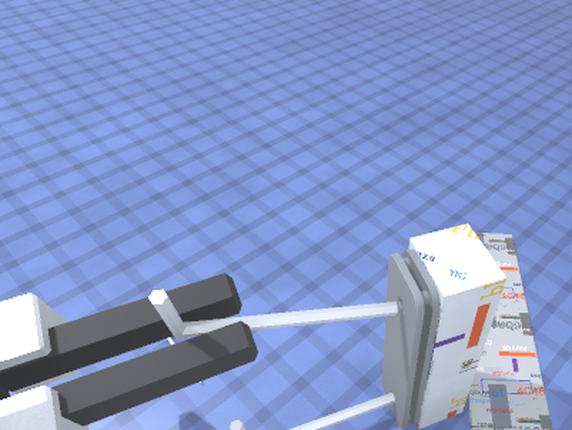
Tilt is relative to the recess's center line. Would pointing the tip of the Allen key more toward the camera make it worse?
Yes

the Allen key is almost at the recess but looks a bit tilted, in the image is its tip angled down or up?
its tip is angled down.
